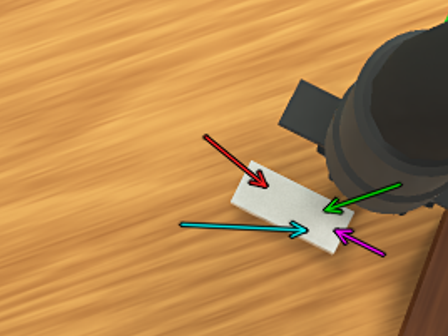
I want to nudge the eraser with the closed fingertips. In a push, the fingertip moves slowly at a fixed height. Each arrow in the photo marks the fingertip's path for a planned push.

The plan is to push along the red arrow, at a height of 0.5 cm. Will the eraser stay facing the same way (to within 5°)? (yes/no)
yes
